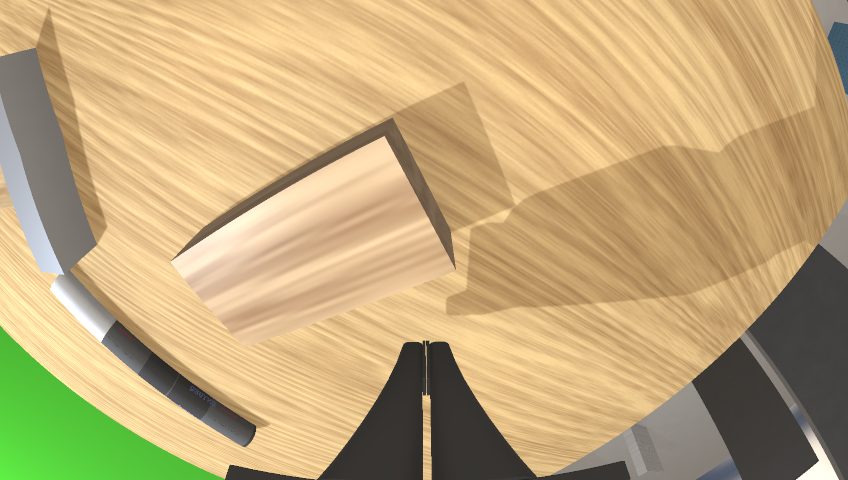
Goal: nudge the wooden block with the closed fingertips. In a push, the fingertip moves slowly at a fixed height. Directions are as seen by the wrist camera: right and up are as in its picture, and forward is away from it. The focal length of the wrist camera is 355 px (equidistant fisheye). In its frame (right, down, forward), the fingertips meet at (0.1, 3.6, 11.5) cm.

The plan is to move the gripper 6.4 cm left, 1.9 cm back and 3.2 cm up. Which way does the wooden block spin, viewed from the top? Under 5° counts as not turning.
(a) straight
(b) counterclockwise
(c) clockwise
c
